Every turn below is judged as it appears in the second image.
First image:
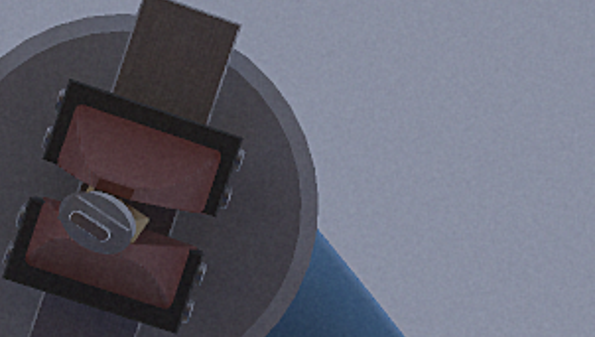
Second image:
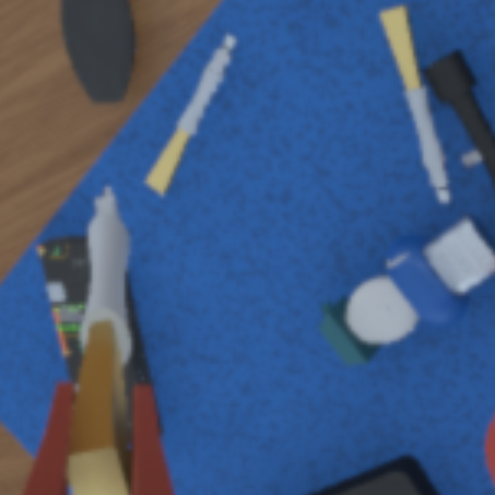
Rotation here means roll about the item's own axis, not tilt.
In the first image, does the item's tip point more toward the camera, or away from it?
toward
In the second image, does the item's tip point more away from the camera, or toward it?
away
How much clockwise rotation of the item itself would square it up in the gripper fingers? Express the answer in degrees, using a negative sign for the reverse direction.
15.9
